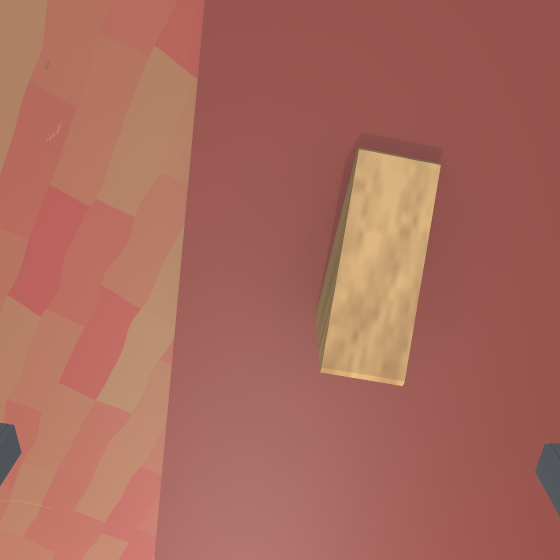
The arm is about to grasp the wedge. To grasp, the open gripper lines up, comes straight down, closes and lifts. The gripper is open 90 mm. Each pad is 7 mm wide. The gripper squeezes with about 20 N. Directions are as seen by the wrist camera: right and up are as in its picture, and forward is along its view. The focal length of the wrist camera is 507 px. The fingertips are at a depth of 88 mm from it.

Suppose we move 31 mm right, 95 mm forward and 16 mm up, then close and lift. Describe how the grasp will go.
It's held firmly, and lifts cleanly.

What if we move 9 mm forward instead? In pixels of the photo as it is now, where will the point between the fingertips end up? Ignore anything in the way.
[278, 432]

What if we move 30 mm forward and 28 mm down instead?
[278, 526]
